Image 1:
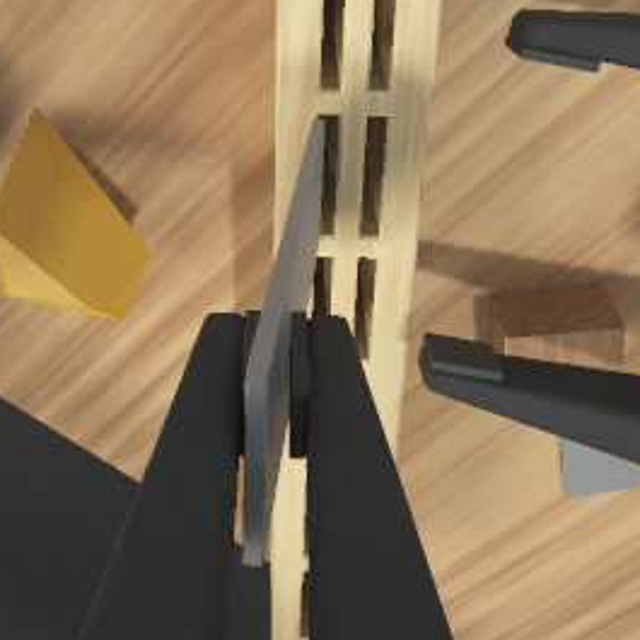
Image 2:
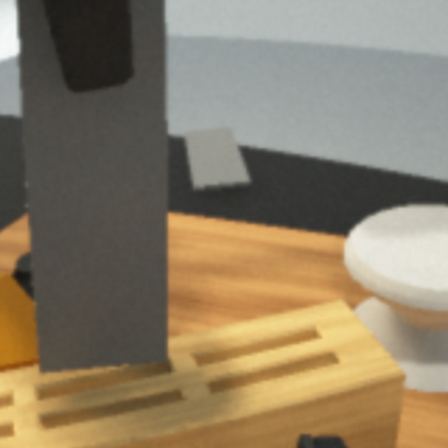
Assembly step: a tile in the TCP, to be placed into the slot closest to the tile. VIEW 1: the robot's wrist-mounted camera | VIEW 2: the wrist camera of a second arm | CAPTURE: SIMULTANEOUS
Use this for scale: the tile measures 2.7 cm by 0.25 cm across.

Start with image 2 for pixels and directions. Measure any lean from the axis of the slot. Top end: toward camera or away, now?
away

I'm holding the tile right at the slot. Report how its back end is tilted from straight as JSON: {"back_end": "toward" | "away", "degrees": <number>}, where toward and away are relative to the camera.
{"back_end": "away", "degrees": 7}

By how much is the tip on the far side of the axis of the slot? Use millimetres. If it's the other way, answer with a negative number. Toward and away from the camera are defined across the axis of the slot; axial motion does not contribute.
+2

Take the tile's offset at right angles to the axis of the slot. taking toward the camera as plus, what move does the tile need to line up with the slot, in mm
+2 mm

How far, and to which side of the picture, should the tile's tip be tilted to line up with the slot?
7° to the right

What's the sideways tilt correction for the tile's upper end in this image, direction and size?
Left, 7°
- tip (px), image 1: (316, 181)
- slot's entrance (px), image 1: (326, 179)
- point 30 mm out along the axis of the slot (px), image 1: (333, 265)
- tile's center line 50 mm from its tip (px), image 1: (289, 310)
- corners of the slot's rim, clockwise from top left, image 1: (319, 116), (339, 117), (334, 237), (314, 237)
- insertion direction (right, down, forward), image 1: [0.01, -0.44, 0.90]
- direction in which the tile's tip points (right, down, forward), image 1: [0.12, -0.32, 0.94]
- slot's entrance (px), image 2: (104, 379)
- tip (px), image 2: (103, 365)
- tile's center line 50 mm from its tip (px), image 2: (95, 127)
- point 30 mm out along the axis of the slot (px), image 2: (81, 252)
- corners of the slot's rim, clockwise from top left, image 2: (36, 387), (168, 359), (172, 370), (37, 398)
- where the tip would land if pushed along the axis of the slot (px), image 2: (104, 372)
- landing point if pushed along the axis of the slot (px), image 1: (316, 176)
